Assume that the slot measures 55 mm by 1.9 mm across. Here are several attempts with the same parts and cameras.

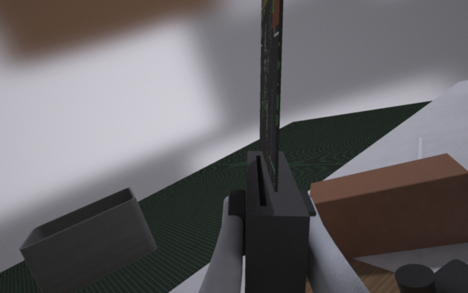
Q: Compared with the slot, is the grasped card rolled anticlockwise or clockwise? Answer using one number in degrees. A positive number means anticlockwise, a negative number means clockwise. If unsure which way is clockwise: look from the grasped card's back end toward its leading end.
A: +2
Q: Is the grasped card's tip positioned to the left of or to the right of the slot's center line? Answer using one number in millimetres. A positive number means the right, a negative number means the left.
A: +2.1
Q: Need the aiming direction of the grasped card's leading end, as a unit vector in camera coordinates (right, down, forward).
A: [0.01, 0.97, 0.25]

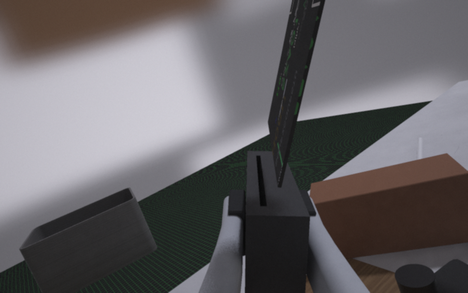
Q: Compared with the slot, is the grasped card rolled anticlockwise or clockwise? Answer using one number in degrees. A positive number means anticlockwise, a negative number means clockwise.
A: 0
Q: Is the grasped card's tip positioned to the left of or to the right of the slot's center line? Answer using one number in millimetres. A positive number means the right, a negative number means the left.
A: +3.9
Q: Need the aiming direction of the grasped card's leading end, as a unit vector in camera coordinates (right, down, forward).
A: [-0.15, 0.92, 0.36]

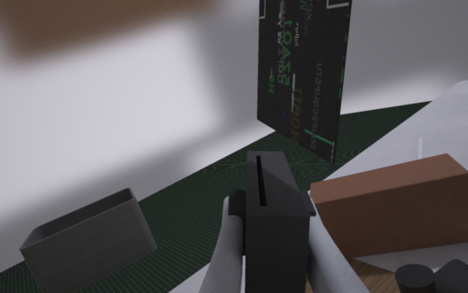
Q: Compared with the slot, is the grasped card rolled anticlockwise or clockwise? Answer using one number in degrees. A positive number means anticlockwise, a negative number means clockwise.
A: +21
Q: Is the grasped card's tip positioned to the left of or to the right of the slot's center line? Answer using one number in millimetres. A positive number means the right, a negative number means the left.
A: +9.1
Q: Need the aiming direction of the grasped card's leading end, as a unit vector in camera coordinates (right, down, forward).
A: [0.00, 0.95, 0.32]
